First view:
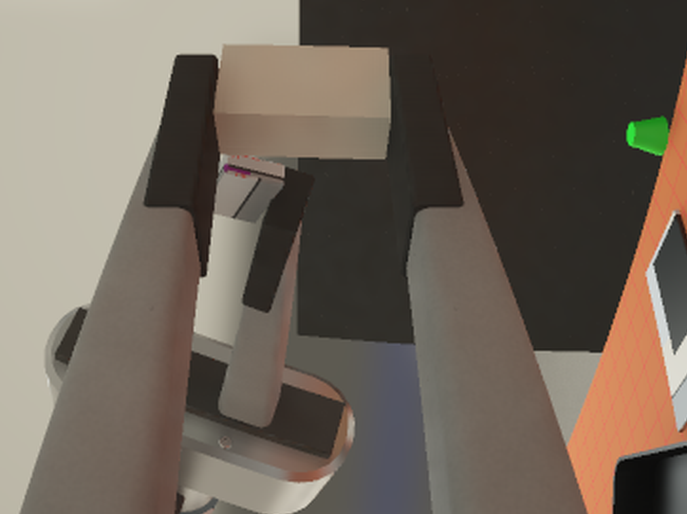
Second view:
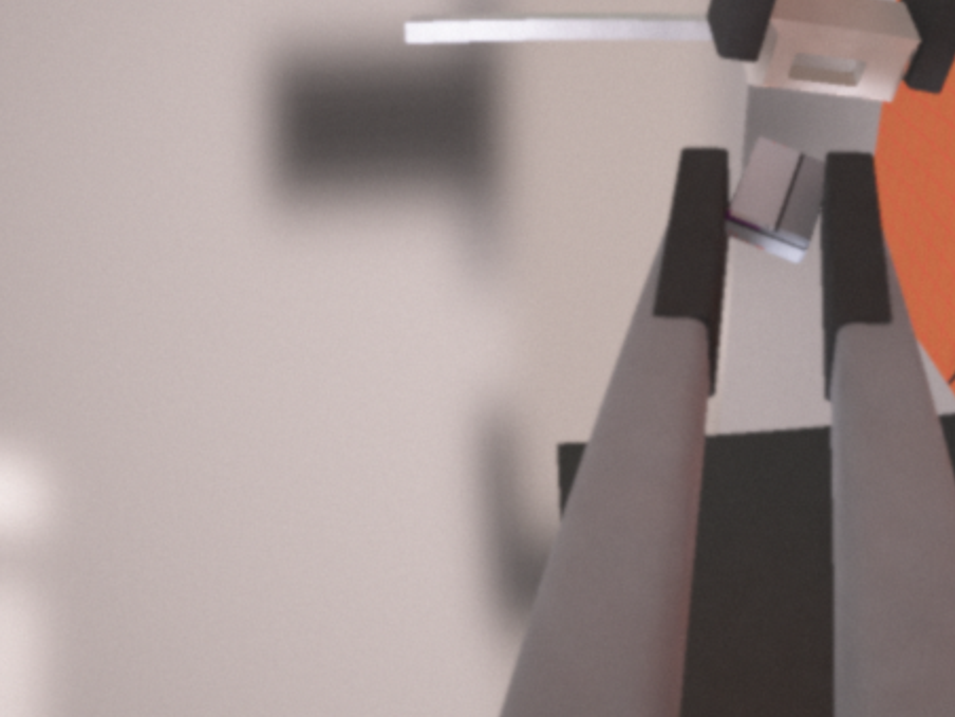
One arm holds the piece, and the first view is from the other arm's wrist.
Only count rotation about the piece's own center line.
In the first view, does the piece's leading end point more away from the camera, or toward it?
Toward
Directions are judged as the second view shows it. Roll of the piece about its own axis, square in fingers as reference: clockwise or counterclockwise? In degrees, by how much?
15 degrees clockwise
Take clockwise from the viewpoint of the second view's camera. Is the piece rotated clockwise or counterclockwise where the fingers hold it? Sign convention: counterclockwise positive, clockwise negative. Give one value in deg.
-15
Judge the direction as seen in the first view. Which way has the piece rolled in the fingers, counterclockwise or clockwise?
Counterclockwise
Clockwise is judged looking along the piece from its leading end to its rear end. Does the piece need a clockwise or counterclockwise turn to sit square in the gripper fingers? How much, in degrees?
15 degrees clockwise
